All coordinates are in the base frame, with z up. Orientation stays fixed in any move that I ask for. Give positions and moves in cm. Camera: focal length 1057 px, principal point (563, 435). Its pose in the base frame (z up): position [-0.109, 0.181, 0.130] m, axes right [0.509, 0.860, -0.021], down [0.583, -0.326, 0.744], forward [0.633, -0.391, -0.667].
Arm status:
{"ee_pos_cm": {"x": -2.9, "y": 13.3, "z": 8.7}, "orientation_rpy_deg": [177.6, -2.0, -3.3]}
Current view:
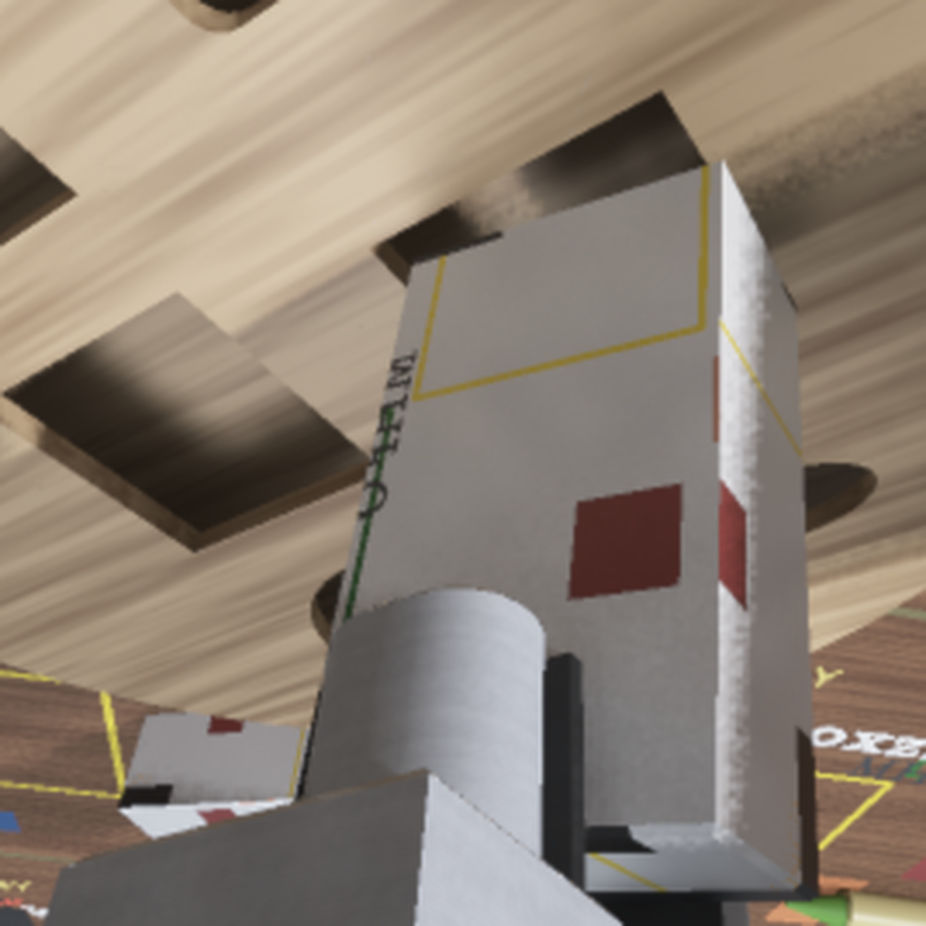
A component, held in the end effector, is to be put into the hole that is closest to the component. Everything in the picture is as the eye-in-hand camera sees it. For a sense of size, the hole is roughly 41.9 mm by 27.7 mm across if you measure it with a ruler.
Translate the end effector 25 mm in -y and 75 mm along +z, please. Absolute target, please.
{"x": -2.9, "y": 10.8, "z": 16.2}

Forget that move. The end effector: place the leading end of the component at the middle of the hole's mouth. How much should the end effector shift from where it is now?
{"x": -0.2, "y": -0.5, "z": -0.6}
